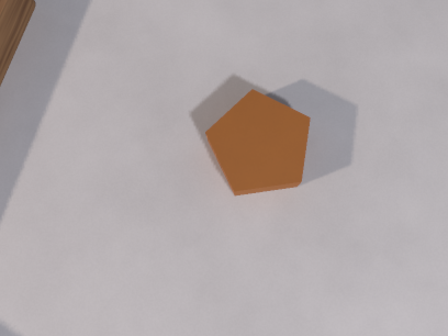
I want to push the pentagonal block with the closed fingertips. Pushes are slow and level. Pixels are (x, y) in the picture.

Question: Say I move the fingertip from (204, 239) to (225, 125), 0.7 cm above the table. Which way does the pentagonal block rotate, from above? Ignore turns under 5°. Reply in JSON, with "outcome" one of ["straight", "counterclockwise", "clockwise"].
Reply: {"outcome": "clockwise"}
